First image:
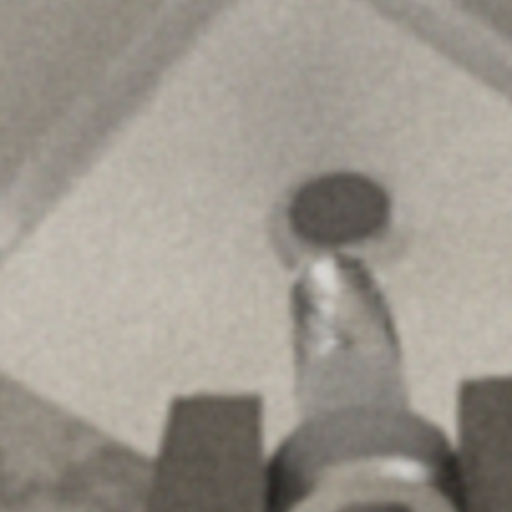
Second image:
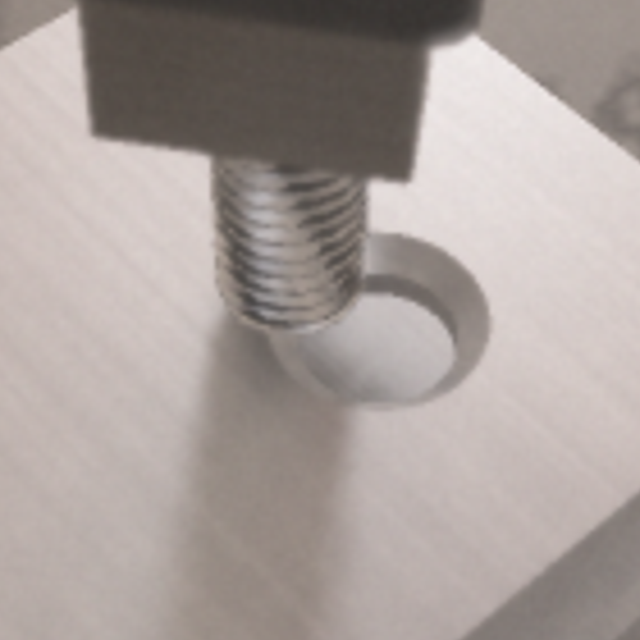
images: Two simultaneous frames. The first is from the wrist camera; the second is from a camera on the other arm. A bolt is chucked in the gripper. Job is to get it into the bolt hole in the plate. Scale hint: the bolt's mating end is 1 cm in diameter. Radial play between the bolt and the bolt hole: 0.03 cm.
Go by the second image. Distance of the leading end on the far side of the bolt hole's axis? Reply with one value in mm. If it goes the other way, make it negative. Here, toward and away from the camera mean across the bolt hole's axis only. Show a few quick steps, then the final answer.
The second image: leading end at x=290, y=279, bolt hole at x=378, y=318
The first image: leading end at x=338, y=286, bolt hole at x=341, y=225
Let g be the gap along the axis, d the offset away from the second image's camera, and s the offset to the right in the second image
s ≈ -5.8 mm
In the second image it looks 2.2 mm out along the axis: 0.61 g + 0.79 d + 0.03 s = 2.2
In the first image it looks -1.2 mm across the axis (right is positive): -1.0 d - 0.02 s = -1.2
Solving: g = 2.2 mm, d = 1.3 mm
Answer: +1.3
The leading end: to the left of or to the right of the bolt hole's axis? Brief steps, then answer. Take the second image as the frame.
Leading end at x=290, y=279, bolt hole at x=378, y=318
Gap along the axis ≈ 2.2 mm
Pushed straight in, it lands at x=290, y=300
Its miss has a component of 88.7 px left
Scale that way ≈ 15.25 px/mm
Offset = 88.7 / 15.25 = 5.8 mm
Answer: Left
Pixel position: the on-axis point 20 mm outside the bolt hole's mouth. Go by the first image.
x=357, y=341
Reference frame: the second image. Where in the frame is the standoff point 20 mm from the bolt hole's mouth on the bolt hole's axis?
x=389, y=108
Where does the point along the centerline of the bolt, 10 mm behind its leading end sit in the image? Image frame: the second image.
x=290, y=177
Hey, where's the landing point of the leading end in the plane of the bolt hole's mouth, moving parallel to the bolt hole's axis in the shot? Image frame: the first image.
x=336, y=274
